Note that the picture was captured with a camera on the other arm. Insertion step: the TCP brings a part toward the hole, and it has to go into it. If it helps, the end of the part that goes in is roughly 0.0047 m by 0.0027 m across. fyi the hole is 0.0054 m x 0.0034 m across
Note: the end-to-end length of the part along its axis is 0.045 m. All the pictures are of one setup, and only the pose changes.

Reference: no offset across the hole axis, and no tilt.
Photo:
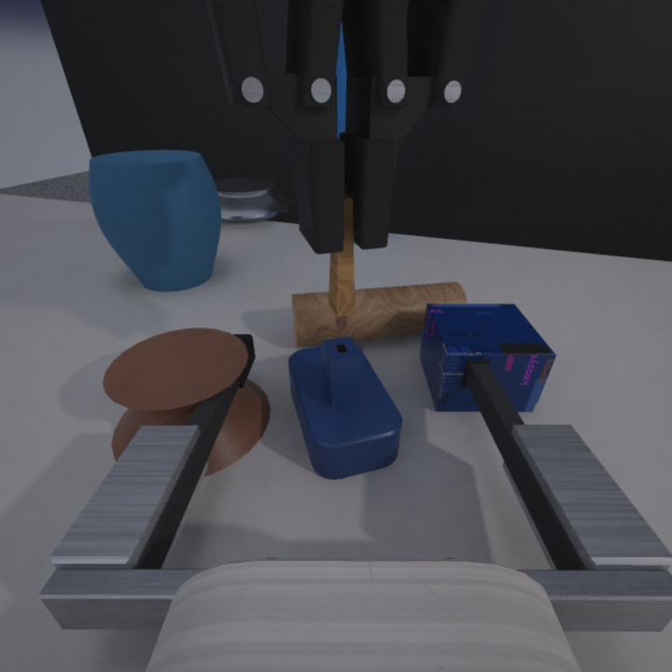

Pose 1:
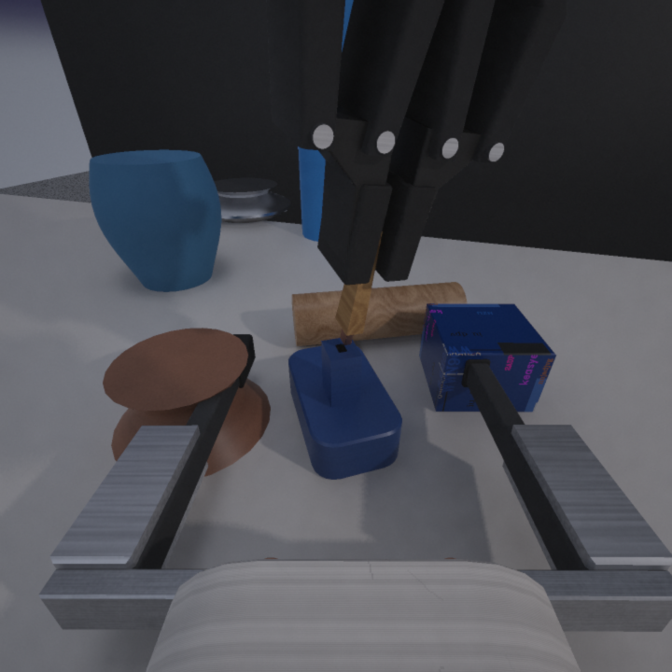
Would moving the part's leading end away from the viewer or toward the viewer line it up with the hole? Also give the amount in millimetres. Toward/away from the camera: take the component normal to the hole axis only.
Toward, 1.5 mm
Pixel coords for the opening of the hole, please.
[341, 348]
